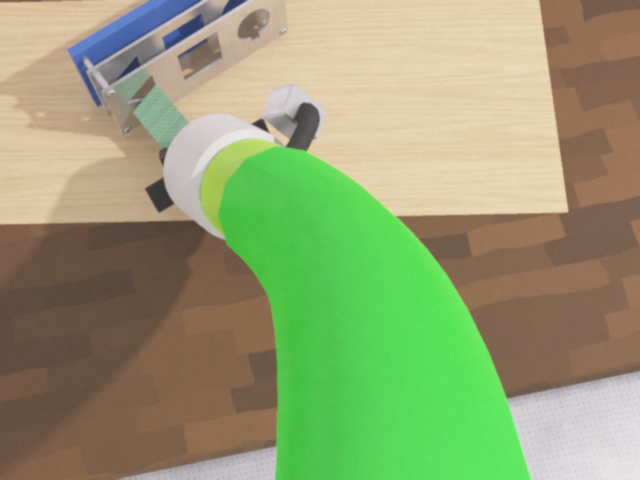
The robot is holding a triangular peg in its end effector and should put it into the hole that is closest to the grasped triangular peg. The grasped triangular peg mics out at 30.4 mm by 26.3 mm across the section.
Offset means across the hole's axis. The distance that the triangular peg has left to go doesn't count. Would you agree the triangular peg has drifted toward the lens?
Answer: No
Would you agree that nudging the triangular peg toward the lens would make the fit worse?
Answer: No
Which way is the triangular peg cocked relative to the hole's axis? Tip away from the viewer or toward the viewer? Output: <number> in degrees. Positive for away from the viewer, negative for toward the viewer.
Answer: -5
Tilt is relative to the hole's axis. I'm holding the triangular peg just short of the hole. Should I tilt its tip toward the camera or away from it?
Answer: Away from the camera.
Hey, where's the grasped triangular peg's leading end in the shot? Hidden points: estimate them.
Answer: [150, 99]
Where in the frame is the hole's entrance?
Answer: [146, 91]
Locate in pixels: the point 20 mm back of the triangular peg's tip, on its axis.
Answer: [166, 117]
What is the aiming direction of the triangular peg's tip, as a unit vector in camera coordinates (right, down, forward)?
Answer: [-0.63, -0.74, 0.23]
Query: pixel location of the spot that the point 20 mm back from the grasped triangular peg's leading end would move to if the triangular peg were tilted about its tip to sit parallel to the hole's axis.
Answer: [164, 117]
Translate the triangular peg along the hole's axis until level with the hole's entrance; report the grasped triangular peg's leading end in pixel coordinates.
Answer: [149, 97]
